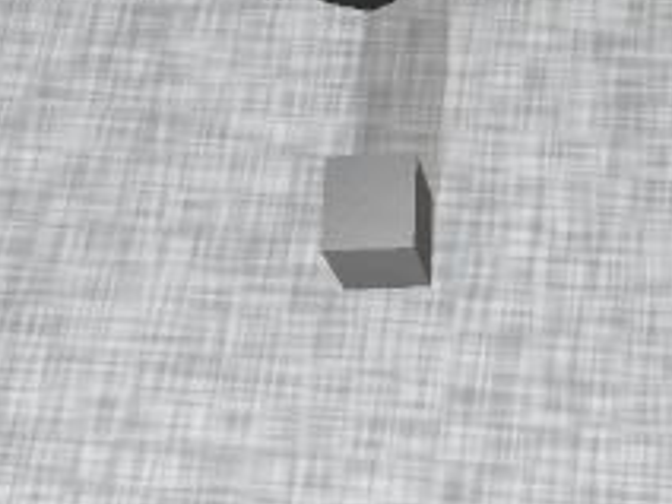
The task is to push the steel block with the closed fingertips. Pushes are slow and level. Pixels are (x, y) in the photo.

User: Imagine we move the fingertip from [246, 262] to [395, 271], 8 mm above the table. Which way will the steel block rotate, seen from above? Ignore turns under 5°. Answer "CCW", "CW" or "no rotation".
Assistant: CCW
